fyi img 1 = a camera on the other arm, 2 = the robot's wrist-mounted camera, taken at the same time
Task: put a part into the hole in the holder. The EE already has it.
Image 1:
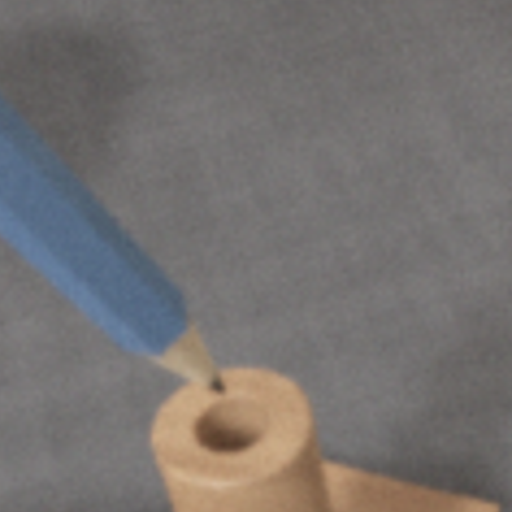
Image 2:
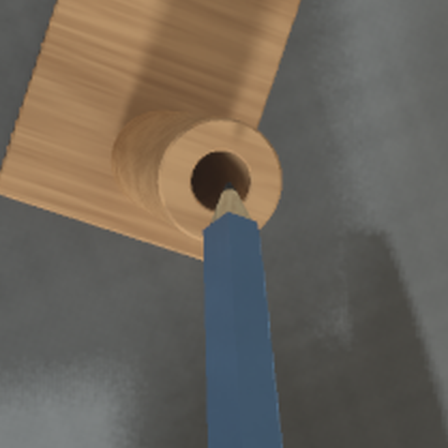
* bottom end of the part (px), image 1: (222, 391)
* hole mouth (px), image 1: (231, 423)
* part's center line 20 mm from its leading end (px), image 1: (136, 303)
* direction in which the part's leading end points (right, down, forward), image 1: [0.21, 0.37, 0.91]
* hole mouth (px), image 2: (221, 181)
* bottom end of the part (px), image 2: (228, 184)
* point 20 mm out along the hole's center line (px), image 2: (255, 192)
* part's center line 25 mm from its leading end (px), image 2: (234, 273)
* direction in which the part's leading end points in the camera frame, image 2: [-0.04, -0.43, 0.90]
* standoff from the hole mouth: 0.0050 m
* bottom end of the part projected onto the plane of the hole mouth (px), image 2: (221, 182)
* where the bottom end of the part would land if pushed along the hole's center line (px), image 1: (231, 423)
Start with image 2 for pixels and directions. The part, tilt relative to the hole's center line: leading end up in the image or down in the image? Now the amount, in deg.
19° up
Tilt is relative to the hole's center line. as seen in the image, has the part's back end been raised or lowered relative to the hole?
it's been lowered.
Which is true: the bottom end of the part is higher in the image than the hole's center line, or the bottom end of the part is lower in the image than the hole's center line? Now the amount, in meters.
0.0001 m lower
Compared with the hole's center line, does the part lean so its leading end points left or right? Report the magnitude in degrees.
10° right
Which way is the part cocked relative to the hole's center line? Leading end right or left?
right
